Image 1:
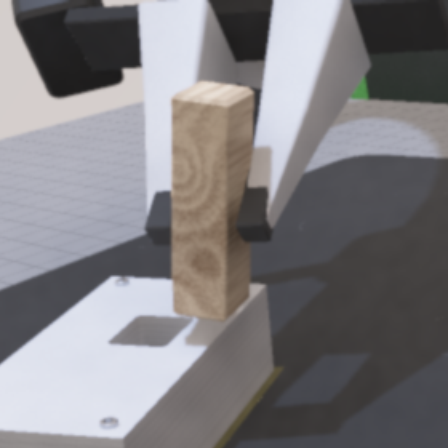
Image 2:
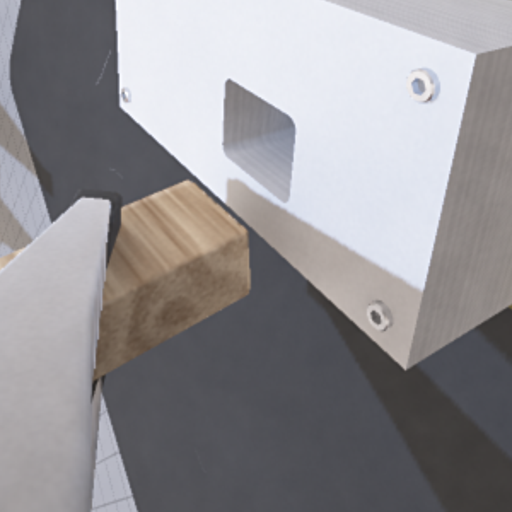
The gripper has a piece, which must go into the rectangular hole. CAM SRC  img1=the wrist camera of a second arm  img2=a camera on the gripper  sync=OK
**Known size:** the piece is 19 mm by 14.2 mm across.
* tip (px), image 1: x=211, y=307
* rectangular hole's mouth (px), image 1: x=151, y=330
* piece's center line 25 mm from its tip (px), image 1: x=212, y=212
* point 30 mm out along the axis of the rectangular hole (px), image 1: x=136, y=218
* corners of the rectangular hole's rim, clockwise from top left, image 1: x=104, y=344, x=138, y=314, x=195, y=317, x=165, y=347
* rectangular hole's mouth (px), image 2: x=255, y=138
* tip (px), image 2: x=221, y=233
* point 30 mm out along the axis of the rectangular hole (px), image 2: x=88, y=184
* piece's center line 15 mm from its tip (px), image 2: x=145, y=269
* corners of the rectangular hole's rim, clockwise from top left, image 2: x=224, y=75, x=297, y=120, x=288, y=207, x=221, y=153
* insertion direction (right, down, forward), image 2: [0.83, -0.19, 0.52]
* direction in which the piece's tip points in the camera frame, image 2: [0.82, -0.29, 0.49]
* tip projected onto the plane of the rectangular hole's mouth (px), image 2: x=253, y=221
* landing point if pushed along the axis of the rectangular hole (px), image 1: x=214, y=332

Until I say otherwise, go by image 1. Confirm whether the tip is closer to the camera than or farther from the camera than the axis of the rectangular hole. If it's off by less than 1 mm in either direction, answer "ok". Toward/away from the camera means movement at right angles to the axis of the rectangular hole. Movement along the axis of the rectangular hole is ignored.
closer

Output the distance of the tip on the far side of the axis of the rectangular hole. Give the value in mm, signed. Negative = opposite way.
-5.8

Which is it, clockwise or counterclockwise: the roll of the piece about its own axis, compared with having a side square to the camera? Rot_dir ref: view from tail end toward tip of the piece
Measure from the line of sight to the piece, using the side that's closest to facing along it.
clockwise

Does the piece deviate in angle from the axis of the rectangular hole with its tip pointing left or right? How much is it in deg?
6° left

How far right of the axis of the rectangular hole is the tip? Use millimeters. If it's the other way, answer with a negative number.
+15.7
